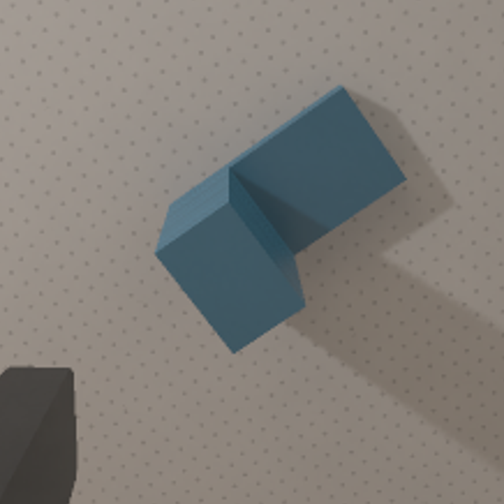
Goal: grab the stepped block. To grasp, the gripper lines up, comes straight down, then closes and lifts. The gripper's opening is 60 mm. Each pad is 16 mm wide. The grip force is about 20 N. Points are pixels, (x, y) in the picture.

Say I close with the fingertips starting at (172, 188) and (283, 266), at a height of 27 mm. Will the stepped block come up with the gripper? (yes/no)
no
